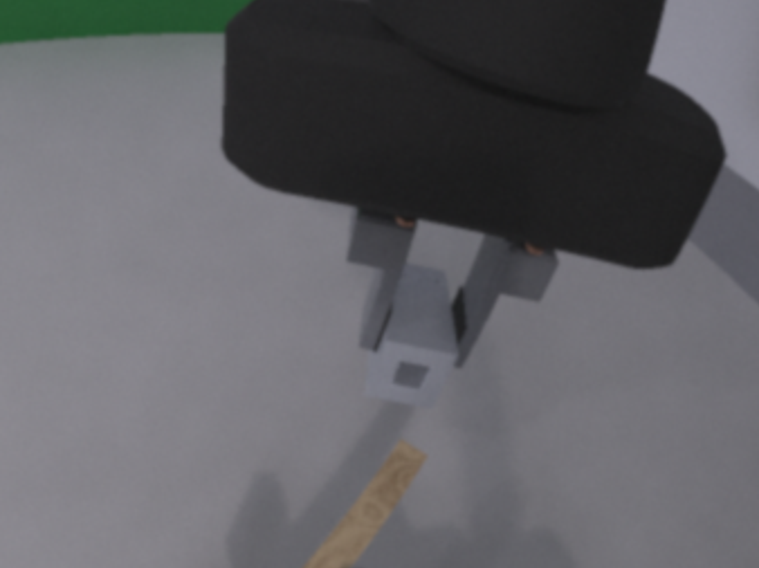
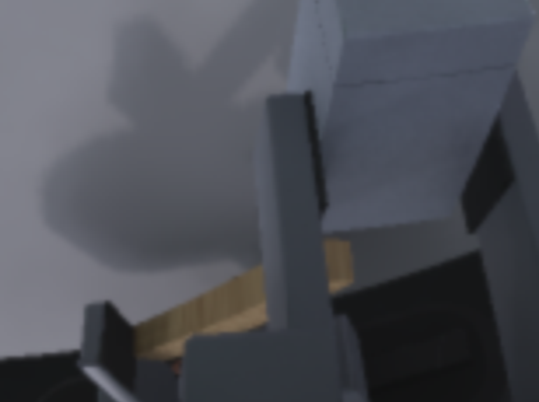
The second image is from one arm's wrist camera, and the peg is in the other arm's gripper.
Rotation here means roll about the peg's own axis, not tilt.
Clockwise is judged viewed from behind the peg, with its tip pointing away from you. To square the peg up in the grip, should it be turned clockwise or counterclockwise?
clockwise

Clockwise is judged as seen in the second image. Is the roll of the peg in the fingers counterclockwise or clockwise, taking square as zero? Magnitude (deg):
clockwise, 10°

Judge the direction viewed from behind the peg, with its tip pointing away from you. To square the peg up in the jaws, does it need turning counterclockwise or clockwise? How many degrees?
clockwise, 10°
